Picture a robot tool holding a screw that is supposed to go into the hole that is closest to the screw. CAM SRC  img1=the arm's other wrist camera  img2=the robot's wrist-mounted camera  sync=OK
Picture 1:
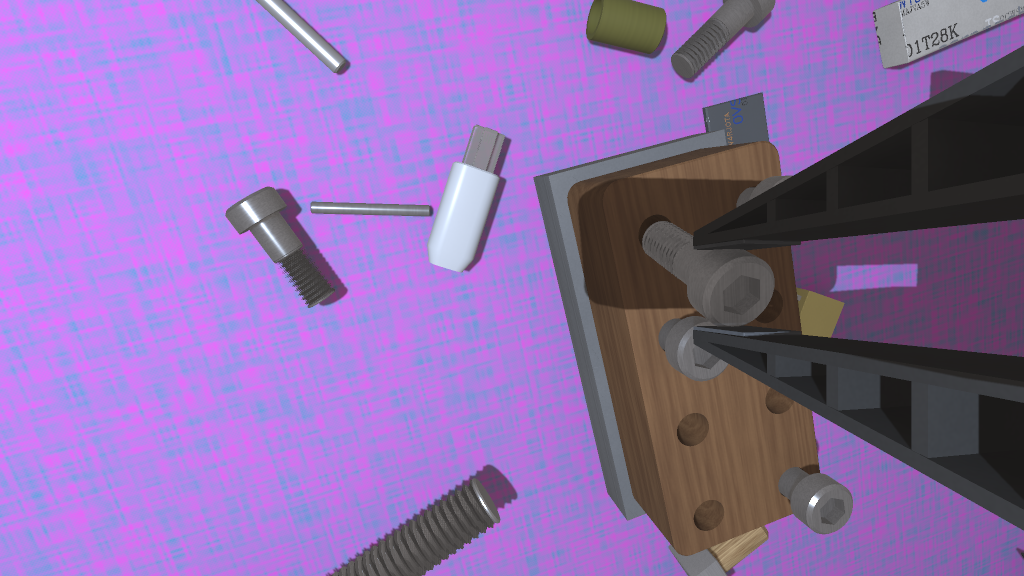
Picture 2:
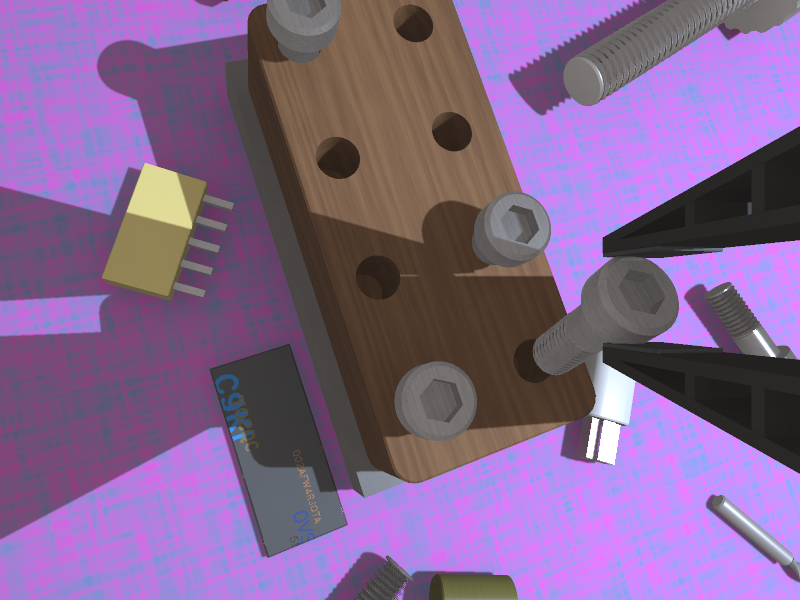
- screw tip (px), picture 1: (659, 239)
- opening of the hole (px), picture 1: (656, 234)
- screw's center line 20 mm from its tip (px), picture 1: (692, 261)
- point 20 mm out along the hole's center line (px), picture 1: (690, 240)
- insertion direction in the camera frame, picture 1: [-0.22, -0.18, 0.96]
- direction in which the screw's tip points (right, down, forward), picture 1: [-0.21, -0.39, 0.90]
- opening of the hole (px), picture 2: (533, 360)
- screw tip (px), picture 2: (552, 355)
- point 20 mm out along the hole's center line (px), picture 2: (569, 354)
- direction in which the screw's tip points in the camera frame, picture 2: [-0.21, 0.39, 0.90]
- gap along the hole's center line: 6.5 mm
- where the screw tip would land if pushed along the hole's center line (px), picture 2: (541, 357)
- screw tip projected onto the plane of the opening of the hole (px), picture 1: (649, 237)
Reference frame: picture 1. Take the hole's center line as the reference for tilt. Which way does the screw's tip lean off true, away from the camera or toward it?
Toward
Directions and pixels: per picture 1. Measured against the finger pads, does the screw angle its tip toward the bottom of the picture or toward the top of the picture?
up
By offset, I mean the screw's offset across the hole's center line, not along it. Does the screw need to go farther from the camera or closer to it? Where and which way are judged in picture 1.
Farther from the camera, by 2.1 mm.
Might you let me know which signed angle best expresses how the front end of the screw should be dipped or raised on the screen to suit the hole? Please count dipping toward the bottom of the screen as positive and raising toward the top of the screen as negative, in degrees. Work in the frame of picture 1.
+13°
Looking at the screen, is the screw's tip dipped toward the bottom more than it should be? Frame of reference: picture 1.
No
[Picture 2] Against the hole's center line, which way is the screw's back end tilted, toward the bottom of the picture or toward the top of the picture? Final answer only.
up
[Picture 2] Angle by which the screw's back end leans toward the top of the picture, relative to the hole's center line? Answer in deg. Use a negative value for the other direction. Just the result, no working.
13
